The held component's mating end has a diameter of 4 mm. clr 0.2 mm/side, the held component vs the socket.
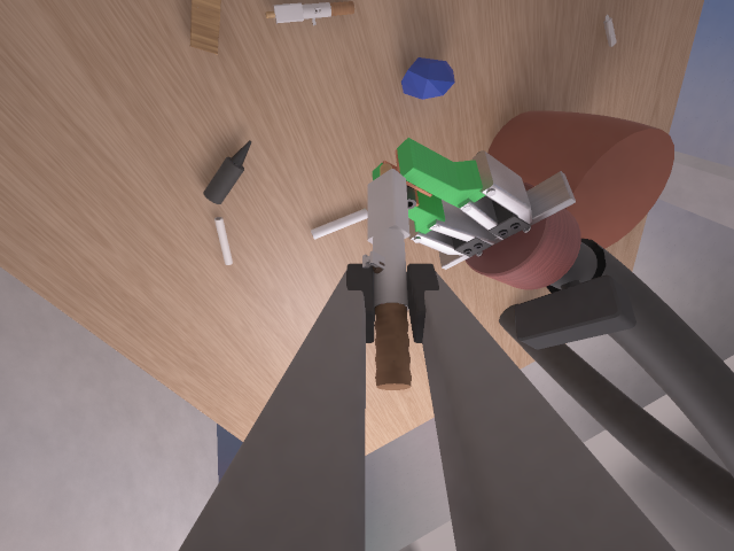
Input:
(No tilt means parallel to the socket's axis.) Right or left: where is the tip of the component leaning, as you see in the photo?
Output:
right
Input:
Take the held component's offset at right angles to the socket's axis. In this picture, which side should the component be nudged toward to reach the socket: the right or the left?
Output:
It should be nudged toward the right.
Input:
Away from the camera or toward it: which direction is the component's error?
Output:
Toward the camera.
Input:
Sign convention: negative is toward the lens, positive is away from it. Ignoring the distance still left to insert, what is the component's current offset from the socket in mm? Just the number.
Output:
-50.3
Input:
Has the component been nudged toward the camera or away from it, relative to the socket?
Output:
Toward it
